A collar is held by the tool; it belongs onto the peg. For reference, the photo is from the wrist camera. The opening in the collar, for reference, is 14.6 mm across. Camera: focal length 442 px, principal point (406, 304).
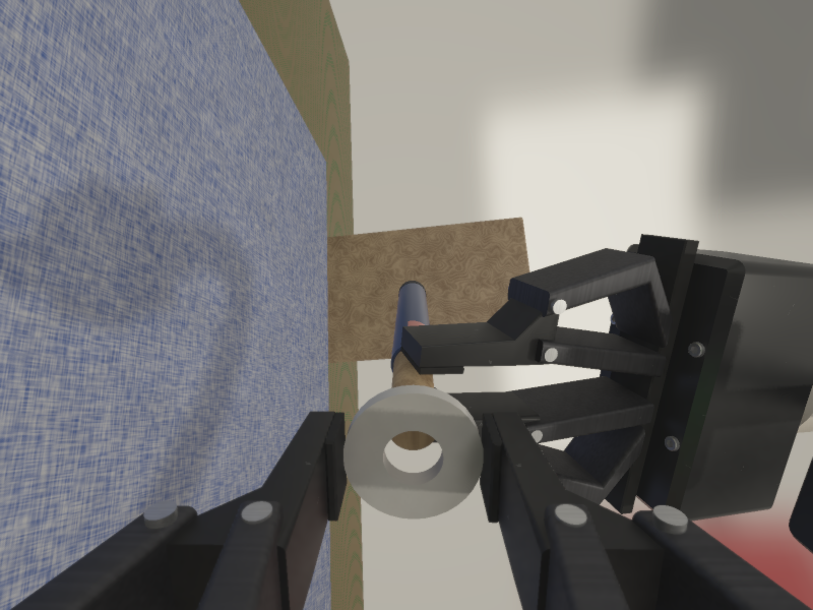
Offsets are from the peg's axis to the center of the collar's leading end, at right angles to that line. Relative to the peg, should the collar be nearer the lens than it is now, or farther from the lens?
Nearer
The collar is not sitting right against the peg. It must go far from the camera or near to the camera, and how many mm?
Near to the camera, by 4.3 mm.
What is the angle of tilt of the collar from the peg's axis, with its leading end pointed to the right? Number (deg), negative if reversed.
0
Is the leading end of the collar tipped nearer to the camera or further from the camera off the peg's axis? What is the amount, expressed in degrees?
Further, 2°
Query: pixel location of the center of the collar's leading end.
(413, 447)
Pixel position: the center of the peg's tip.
(413, 428)
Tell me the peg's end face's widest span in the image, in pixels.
51 px
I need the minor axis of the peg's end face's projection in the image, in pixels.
45 px
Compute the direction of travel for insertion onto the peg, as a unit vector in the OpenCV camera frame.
[0.01, -0.26, 0.97]
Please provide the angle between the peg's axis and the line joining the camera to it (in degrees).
30°
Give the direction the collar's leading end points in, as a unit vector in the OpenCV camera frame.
[0.02, -0.23, 0.97]
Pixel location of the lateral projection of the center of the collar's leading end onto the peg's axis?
(413, 432)
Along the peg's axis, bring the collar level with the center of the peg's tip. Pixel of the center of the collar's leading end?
(413, 443)
